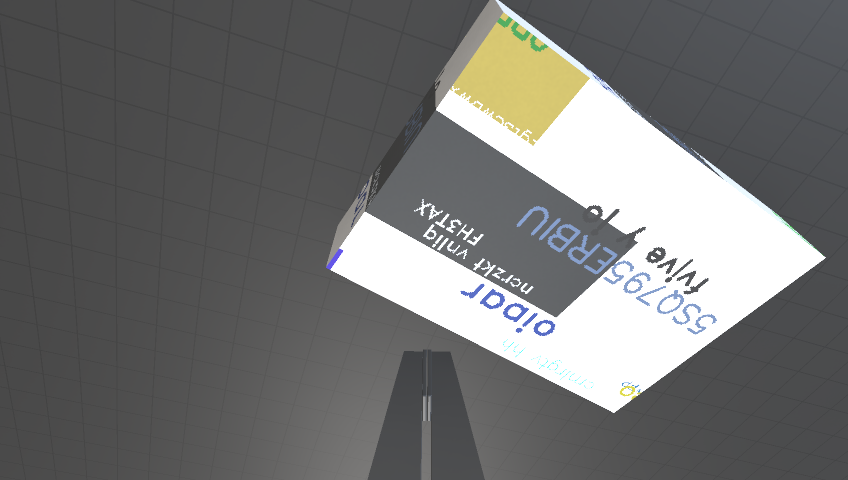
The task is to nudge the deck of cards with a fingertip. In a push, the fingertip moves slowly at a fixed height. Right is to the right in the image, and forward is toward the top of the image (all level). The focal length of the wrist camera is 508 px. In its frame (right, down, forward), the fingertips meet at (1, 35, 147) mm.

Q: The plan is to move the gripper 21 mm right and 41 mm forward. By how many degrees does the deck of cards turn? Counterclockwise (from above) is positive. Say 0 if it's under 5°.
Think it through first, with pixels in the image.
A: The push goes from (427, 361) to (513, 245).
In the image, it goes mostly up.
The center of mass is at (563, 240).
The push's line passes left of the center of mass.
Pushing up, left of the center of mass, turns it clockwise.
Answer: -14

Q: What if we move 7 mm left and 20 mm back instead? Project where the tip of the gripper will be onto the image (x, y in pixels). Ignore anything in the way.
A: (405, 407)

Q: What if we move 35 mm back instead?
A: (426, 436)
